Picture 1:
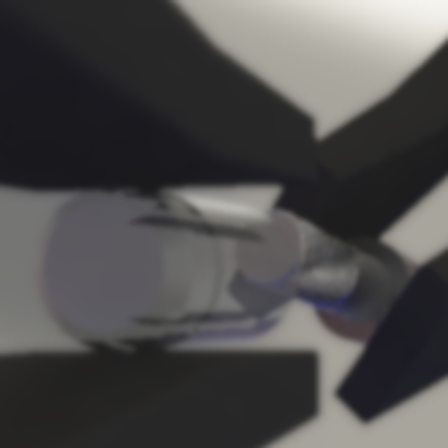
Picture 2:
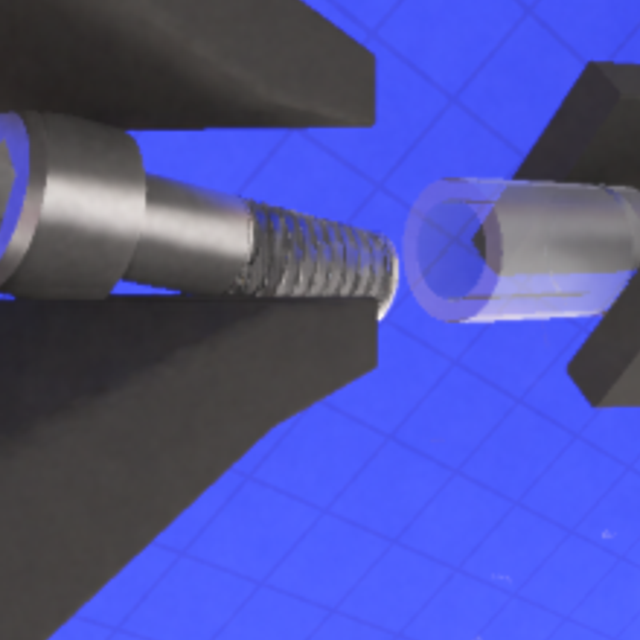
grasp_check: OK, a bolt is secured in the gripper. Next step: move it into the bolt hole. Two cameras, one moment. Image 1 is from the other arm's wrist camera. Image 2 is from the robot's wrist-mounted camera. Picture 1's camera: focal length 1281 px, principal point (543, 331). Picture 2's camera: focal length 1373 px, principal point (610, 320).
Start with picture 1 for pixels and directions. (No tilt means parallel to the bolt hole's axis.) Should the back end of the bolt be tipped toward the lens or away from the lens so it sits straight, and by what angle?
Away from the lens, 7.2°
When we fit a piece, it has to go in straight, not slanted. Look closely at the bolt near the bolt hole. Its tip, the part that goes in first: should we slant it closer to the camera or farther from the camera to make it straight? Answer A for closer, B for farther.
A
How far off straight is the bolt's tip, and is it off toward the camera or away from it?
7.2°, away from the camera
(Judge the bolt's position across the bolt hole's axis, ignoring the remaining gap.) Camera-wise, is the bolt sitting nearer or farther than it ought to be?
farther
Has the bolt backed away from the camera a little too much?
Yes
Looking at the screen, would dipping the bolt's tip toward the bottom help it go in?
Yes
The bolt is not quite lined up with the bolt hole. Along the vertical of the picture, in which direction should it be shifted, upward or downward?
Downward
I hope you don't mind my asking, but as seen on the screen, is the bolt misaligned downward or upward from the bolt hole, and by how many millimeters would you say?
Upward, 2.9 mm
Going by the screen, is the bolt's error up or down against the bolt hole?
The error is up on the screen.
